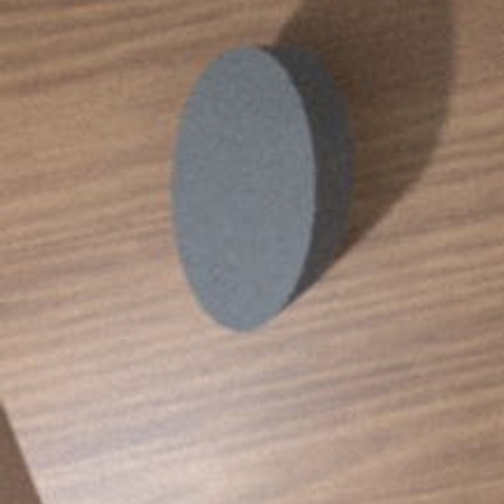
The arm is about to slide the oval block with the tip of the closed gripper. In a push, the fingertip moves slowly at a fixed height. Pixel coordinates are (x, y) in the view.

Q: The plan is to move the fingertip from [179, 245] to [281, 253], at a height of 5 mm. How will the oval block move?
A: It slides, and turns counterclockwise by about 30° (seen from above).
